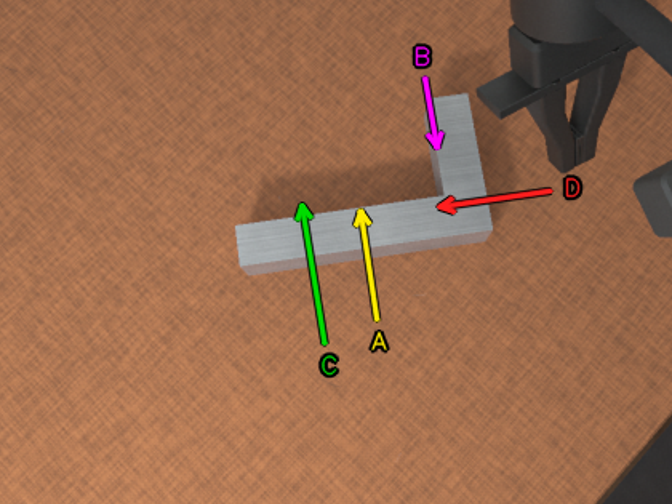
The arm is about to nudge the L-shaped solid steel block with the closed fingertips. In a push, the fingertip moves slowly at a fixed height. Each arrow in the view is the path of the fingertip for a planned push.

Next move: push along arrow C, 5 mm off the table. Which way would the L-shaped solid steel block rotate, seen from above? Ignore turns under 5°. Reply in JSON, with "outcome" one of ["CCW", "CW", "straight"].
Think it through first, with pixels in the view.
The push goes from (324, 343) to (302, 205).
In the view, it goes mostly up.
The center of mass is at (390, 209).
The push's line passes left of the center of mass.
Pushing up, left of the center of mass, turns it clockwise.
Answer: {"outcome": "CW"}
